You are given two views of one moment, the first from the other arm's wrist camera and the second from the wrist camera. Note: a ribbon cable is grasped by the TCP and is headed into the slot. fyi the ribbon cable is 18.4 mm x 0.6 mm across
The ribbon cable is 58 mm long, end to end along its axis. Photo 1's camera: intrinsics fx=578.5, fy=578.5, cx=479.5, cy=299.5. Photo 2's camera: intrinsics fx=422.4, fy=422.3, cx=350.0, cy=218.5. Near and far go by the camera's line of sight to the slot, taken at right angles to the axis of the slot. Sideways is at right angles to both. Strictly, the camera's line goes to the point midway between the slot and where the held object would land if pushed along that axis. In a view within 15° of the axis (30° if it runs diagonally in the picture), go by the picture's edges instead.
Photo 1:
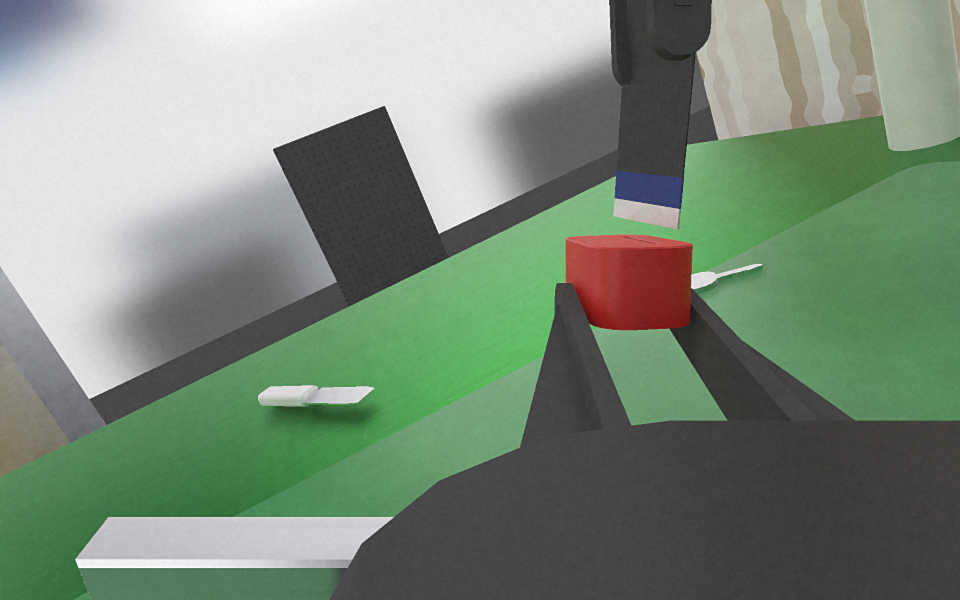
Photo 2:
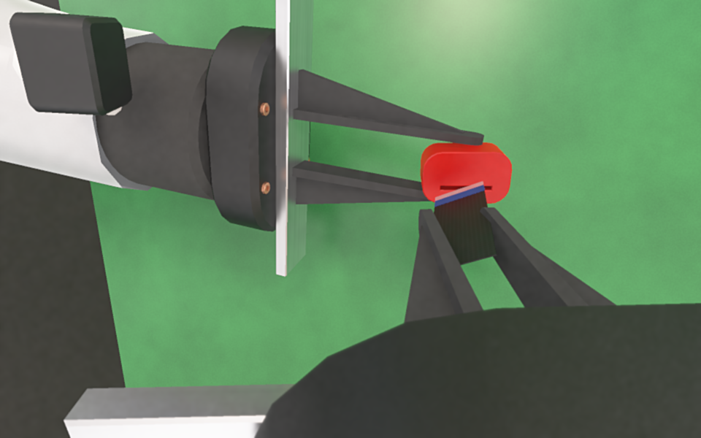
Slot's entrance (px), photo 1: (641, 239)
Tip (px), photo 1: (644, 222)
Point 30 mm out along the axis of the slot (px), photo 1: (644, 95)
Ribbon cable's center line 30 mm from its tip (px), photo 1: (656, 69)
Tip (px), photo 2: (458, 190)
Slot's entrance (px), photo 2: (465, 188)
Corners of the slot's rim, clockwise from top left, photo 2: (440, 186), (492, 186), (491, 190), (440, 190)
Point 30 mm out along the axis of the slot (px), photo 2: (480, 218)
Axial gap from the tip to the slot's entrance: 4.0 mm
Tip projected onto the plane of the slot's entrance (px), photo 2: (457, 186)
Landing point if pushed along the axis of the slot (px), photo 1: (643, 240)
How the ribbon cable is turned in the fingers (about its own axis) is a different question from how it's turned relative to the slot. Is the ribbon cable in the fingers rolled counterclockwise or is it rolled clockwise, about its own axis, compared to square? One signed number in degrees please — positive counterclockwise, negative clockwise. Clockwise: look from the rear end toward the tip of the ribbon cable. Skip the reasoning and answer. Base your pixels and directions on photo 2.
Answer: 24
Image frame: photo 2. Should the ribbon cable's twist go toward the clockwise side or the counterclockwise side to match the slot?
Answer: clockwise
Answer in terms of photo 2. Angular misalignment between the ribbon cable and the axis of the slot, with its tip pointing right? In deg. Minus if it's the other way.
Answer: 7
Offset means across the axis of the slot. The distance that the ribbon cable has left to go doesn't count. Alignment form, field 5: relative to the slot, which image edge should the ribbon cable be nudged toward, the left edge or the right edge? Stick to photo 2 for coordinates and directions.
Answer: Right edge
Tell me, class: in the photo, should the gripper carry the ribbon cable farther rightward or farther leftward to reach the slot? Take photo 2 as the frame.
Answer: It should carry it farther rightward.
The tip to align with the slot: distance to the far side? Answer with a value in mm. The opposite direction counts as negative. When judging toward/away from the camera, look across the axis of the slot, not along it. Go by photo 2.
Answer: 2.0
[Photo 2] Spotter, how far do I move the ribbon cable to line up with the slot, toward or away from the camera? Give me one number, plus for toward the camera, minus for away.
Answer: -2.0 mm
